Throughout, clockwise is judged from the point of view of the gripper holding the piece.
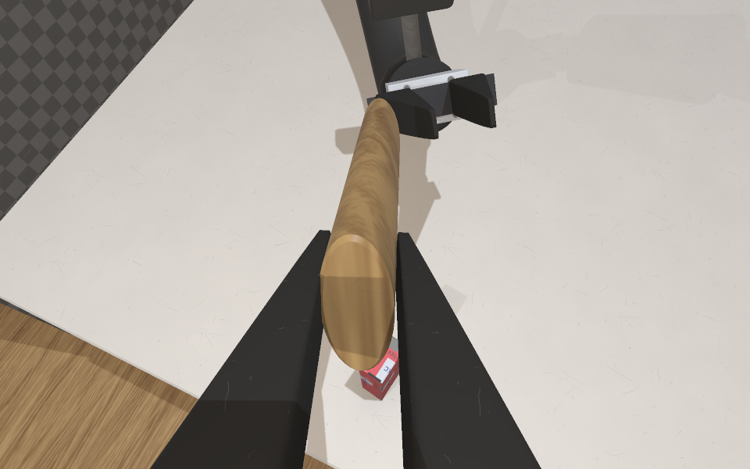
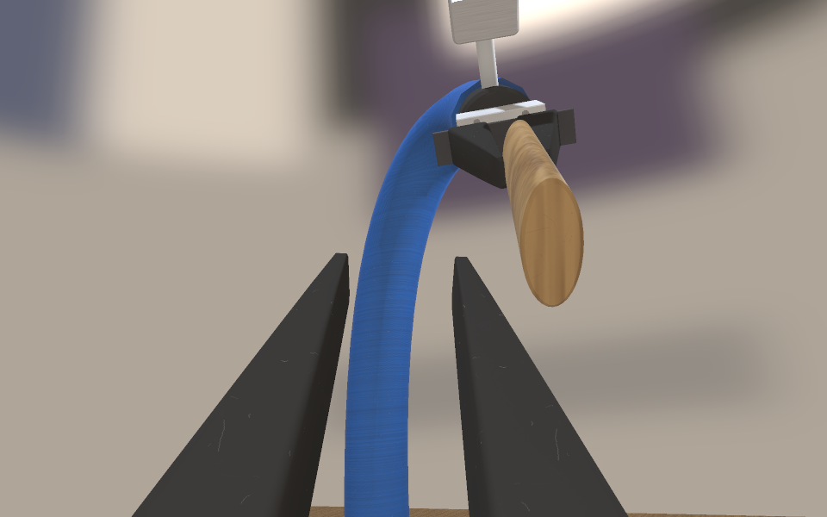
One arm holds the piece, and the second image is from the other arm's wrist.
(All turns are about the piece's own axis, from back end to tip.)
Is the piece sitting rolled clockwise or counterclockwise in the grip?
counterclockwise
